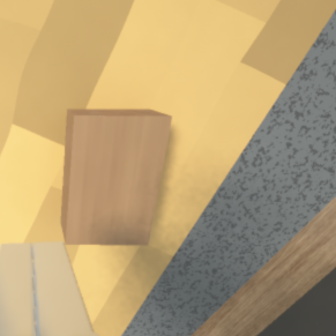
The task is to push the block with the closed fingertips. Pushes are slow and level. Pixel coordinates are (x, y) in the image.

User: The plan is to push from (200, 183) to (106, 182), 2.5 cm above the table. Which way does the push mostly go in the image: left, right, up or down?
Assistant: left

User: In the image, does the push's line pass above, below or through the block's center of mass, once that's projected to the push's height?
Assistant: Through it

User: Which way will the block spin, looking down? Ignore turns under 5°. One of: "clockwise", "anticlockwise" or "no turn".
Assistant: no turn
